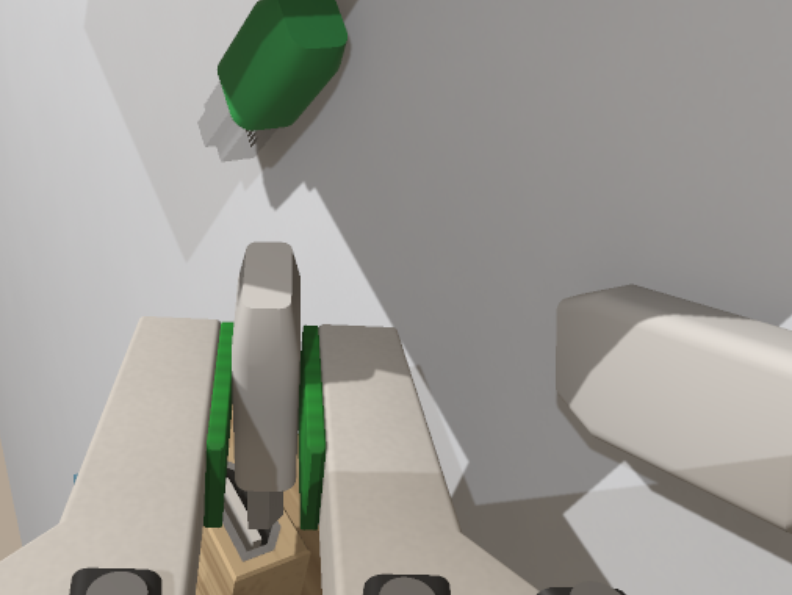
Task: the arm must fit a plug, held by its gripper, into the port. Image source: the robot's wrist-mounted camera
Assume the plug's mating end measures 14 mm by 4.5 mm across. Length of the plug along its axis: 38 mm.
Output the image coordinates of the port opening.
(240, 505)
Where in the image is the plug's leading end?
(267, 484)
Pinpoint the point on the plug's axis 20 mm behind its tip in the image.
(267, 382)
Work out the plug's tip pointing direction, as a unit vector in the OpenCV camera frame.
[-0.05, 0.82, 0.57]
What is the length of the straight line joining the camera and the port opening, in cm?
13.4 cm
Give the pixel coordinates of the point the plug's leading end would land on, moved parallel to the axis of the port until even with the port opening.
(261, 514)
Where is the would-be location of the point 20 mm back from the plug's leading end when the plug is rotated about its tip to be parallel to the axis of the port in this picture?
(287, 376)
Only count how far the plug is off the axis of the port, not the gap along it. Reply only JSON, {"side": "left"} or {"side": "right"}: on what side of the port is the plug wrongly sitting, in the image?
{"side": "right"}
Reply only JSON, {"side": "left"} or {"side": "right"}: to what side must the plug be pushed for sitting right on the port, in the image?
{"side": "left"}
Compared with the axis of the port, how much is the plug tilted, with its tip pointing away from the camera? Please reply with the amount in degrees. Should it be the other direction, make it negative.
4.4
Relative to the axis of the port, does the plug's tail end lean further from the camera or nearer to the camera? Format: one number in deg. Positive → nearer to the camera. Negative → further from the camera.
4.4
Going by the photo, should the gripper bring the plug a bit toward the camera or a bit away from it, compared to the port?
A bit away from the camera, 1.0 mm.
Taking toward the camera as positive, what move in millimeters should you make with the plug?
-1.0 mm
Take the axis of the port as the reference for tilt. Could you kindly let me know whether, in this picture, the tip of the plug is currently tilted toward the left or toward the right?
The tip is tilted toward the right.
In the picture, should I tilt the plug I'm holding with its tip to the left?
Yes
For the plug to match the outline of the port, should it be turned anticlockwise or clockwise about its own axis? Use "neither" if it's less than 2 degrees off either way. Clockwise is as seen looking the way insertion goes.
anticlockwise
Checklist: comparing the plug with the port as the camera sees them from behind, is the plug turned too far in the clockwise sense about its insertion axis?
Yes
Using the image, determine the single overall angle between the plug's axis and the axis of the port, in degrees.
8.0
